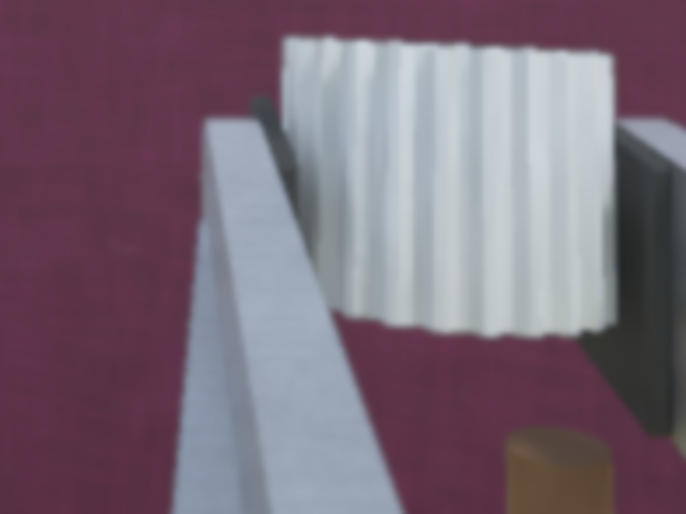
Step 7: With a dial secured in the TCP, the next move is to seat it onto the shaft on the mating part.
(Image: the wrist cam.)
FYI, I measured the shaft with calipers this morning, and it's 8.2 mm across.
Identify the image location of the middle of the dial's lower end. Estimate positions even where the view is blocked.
[442, 296]

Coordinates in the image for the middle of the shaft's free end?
[557, 446]

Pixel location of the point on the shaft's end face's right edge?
[610, 452]

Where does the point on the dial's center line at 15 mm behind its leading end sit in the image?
[442, 121]

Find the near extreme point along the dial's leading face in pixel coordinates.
[437, 327]

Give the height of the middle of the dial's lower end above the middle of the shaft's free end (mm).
10.1

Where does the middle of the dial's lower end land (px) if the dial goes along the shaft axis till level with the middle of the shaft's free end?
[445, 416]

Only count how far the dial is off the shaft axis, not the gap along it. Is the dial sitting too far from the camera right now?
Yes

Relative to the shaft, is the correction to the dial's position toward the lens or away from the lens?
Toward the lens

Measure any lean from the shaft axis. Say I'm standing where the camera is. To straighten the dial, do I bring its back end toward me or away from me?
Toward

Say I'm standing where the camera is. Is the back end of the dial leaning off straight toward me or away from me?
Away

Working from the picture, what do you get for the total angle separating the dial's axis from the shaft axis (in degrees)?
6
